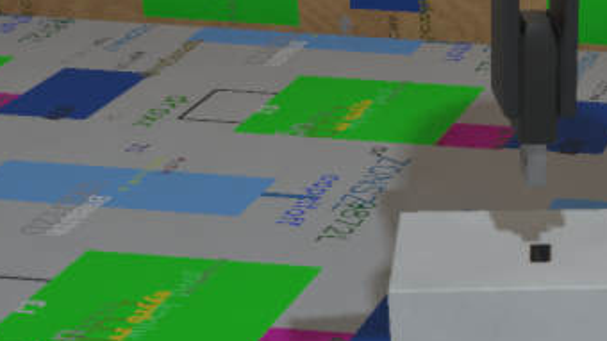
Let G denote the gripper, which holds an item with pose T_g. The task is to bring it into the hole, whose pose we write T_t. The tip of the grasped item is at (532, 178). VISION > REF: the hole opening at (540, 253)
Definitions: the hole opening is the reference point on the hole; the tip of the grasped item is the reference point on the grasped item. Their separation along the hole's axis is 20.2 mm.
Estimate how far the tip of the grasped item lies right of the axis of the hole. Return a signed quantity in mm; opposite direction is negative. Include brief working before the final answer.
Lower end at (532, 178), hole at (540, 253)
Gap along the axis ≈ 20.2 mm
Pushed straight in, it lands at (534, 252)
Its miss has a component of 5.5 px left
Scale that way ≈ 3.89 px/mm
Offset = 5.5 / 3.89 = 1.4 mm
Final answer: -1.4
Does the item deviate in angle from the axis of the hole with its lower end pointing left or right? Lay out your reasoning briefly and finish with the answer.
Lower end at (532, 178)
30 mm back along its center line: (534, 64)
If it were straight, that would be at (529, 63)
The difference has a component of 5.0 px right
At about 4.07 px/mm, that's 5.0 / 4.07 = 1.2 mm
Its back end leans asin(1.2 / 30) = 2° that way, so its lower end points left
Final answer: Left
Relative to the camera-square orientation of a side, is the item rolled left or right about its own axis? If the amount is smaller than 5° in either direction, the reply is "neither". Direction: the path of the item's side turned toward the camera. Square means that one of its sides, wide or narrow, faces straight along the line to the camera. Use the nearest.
Right
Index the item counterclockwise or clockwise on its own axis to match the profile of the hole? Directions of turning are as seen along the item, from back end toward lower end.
Clockwise
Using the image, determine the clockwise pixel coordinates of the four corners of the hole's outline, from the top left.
(530, 244), (550, 244), (550, 262), (530, 262)
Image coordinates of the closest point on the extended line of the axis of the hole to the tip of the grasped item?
(538, 179)
